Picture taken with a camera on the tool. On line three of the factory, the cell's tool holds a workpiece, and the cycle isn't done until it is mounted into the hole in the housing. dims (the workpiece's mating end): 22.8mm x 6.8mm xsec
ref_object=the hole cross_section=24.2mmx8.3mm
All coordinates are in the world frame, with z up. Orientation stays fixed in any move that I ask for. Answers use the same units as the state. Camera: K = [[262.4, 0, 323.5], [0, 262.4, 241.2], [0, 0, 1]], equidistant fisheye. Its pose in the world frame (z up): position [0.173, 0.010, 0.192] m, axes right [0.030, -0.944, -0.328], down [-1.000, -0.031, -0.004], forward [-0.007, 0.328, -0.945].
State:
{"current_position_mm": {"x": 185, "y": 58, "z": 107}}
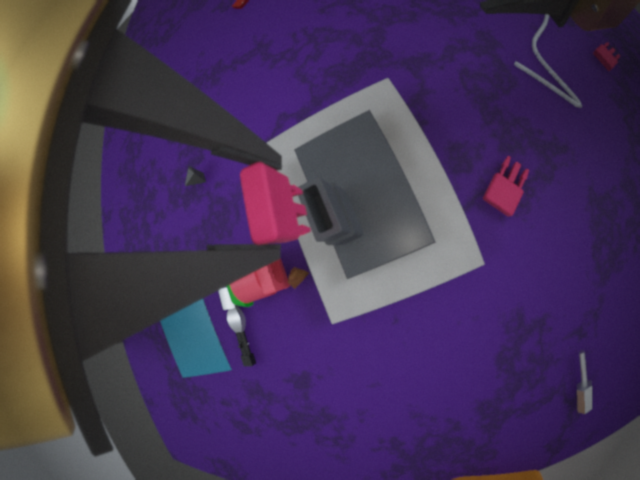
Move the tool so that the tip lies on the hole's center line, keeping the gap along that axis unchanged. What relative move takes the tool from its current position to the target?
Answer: {"x": 3, "y": -6, "z": 0}
